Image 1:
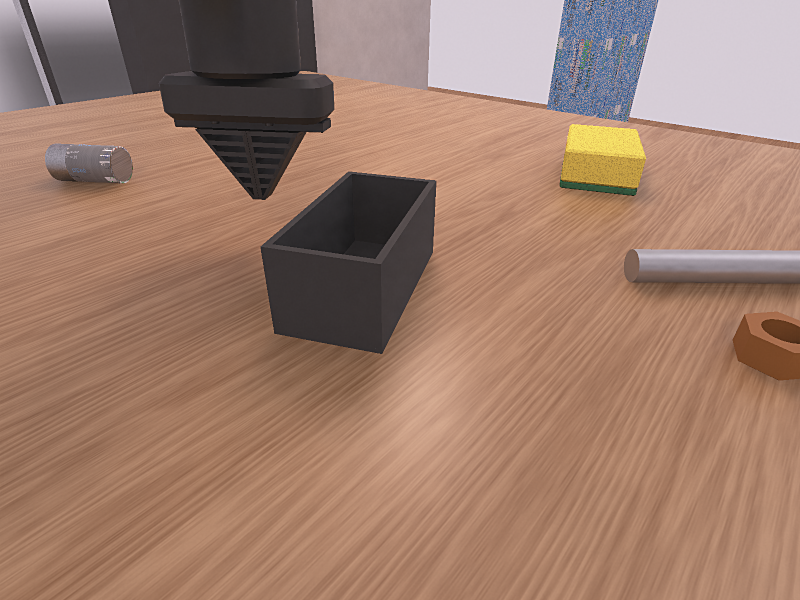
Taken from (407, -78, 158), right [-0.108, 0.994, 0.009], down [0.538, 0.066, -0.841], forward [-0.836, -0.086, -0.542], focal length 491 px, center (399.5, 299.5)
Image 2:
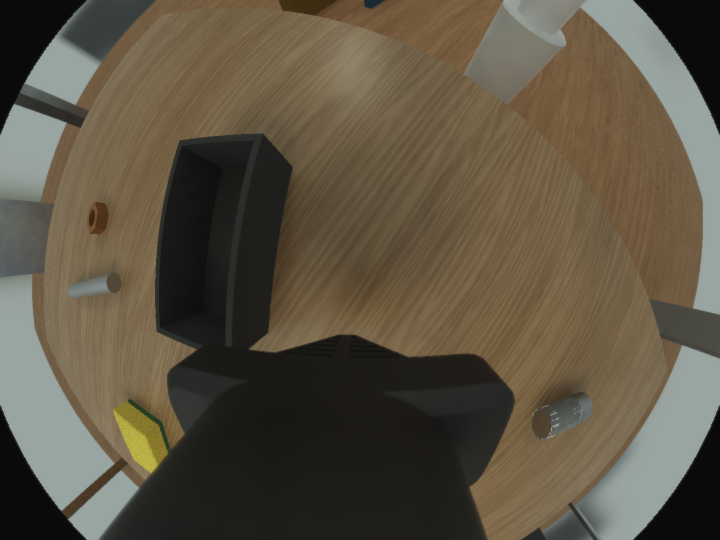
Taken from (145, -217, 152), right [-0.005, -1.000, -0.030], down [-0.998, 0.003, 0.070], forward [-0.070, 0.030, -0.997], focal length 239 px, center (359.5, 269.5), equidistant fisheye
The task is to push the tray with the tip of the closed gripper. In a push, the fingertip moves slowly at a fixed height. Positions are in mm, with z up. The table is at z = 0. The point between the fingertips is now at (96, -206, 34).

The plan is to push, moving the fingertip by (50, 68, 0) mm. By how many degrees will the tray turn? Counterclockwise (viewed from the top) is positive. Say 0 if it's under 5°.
0

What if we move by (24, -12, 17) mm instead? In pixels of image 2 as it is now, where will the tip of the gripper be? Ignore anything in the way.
(371, 308)
